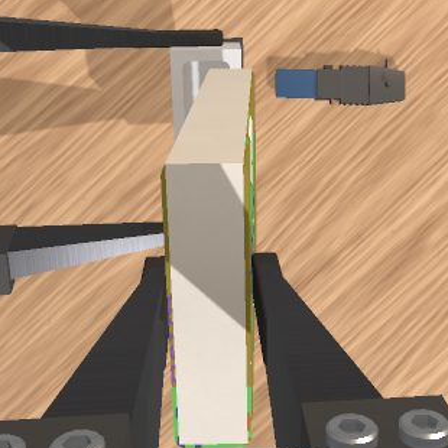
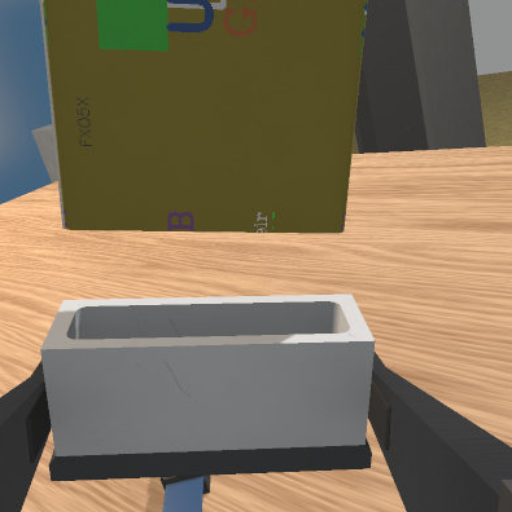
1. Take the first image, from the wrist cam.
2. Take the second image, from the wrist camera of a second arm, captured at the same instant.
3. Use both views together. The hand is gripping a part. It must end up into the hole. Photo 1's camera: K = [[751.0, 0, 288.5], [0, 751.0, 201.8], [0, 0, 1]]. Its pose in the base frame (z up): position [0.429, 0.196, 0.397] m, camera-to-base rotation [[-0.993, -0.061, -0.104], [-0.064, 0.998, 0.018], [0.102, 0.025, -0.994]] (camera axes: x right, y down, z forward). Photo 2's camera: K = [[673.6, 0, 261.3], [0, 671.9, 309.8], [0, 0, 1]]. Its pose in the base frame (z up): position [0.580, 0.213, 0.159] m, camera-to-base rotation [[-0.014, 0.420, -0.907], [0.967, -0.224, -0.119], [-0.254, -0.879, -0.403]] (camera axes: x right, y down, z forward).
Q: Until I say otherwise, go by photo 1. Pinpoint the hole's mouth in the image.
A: [209, 145]

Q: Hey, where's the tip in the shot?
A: [232, 157]

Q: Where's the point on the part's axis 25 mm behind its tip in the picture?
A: [229, 176]

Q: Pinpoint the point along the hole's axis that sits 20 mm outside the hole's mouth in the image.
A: [208, 157]

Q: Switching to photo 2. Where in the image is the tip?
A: [206, 219]

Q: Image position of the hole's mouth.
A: [210, 319]

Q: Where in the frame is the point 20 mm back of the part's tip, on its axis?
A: [206, 136]

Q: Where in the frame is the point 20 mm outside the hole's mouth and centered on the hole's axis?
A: [208, 242]

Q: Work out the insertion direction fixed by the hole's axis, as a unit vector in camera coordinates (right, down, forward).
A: [-0.01, 0.91, 0.42]

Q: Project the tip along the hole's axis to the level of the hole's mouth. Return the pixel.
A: [208, 303]

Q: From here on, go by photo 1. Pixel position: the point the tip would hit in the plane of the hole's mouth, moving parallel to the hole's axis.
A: [232, 144]

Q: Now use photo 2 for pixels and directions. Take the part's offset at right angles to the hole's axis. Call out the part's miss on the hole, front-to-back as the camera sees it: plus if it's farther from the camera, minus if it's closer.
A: +9.2 mm

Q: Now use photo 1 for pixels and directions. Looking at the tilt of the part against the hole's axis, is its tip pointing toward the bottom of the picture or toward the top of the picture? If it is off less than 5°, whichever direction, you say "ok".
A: ok
